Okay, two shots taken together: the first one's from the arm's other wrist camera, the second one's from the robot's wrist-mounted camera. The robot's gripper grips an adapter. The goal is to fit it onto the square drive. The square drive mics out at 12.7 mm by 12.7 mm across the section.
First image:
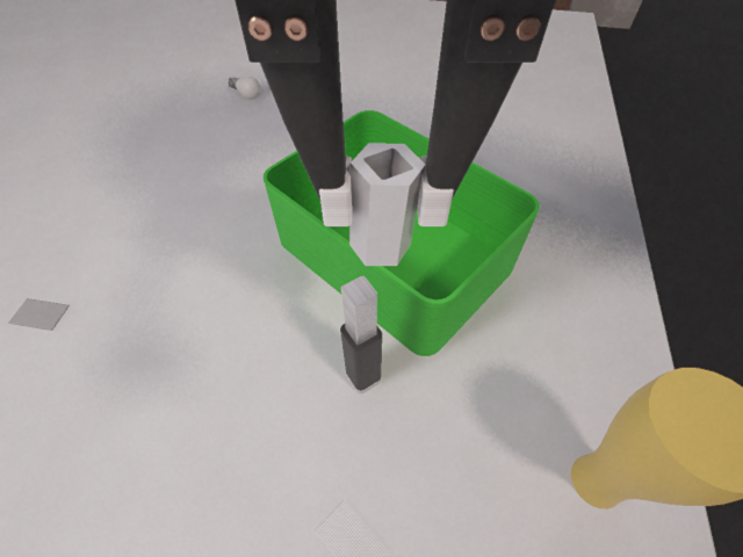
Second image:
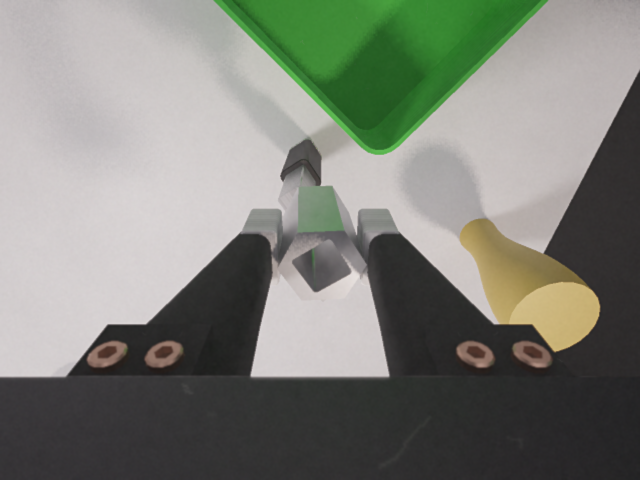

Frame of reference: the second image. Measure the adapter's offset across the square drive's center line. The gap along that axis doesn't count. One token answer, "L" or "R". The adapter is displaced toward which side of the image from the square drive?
R
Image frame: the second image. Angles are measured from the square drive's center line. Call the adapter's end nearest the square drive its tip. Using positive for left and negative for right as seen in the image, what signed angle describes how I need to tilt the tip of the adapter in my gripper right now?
-3°
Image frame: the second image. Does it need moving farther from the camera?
Yes.
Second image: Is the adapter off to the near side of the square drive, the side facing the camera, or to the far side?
near
